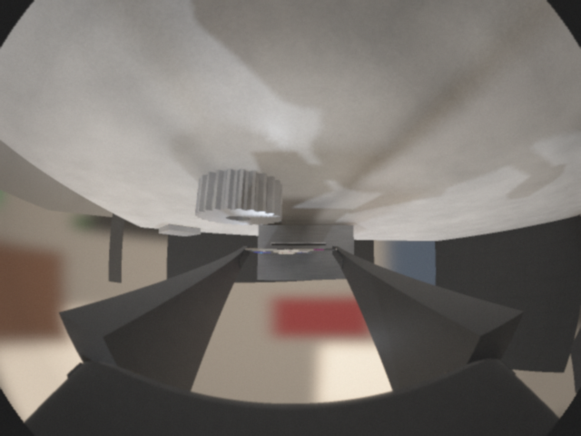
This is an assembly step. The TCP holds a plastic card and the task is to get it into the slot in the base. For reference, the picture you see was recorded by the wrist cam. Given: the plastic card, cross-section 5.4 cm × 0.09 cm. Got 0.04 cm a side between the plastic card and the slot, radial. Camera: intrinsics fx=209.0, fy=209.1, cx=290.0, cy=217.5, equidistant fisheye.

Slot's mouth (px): (298,244)
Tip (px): (288,253)
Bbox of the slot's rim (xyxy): [271, 243, 325, 245]
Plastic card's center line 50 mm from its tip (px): (289,251)
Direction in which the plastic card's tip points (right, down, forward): [-0.04, 0.20, 0.98]
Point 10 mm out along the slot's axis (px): (299,243)

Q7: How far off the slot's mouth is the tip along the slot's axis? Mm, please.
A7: Hard to tell when looking along the axis: roughly 0 to 13 mm. A look from the side would settle it.
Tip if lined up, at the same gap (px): (298,244)
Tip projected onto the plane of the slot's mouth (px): (288,253)

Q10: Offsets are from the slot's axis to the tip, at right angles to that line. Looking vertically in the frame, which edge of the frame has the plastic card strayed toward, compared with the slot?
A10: The bottom edge

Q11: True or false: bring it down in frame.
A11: False

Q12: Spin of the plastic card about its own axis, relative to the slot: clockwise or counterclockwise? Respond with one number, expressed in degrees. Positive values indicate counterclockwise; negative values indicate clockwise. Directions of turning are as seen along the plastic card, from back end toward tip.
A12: 0

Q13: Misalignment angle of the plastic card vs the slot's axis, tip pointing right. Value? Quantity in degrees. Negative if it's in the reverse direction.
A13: -1

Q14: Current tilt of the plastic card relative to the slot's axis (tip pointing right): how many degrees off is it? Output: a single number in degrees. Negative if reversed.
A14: -1

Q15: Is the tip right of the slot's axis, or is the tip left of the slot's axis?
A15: Left

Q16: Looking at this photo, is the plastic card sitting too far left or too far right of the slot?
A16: It's sitting too far left.
